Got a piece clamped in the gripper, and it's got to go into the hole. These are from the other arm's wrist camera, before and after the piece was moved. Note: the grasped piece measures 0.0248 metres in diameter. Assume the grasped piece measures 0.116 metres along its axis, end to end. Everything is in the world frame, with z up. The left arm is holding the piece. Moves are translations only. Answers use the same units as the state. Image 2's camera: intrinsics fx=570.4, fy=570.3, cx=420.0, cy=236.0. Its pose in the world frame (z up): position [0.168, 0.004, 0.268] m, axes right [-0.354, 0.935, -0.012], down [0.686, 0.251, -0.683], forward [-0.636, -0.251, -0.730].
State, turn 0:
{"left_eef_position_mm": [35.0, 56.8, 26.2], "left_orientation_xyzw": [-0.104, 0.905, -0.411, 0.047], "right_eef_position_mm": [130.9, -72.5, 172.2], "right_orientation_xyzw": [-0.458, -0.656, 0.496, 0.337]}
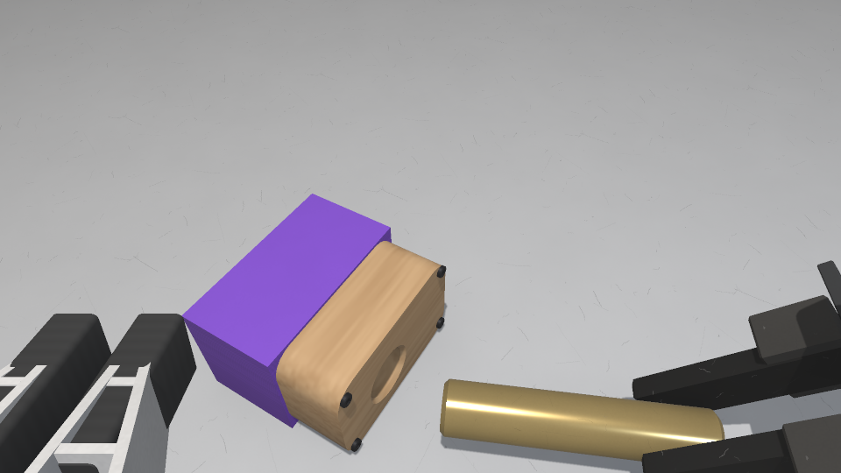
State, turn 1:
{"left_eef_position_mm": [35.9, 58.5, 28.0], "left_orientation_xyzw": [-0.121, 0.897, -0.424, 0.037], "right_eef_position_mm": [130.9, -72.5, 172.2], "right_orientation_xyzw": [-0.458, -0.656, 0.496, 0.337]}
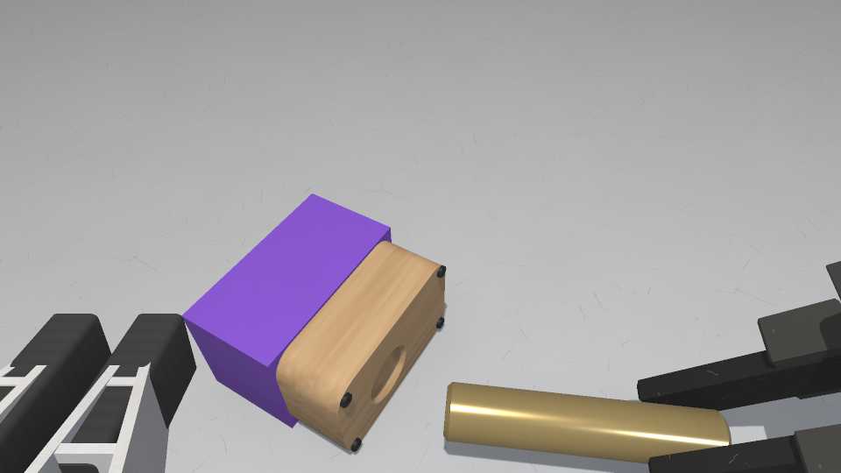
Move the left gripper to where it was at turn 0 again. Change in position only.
[-0.9, -1.7, -1.8]
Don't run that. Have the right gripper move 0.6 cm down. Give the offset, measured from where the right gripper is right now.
[0.0, 0.0, -6.0]
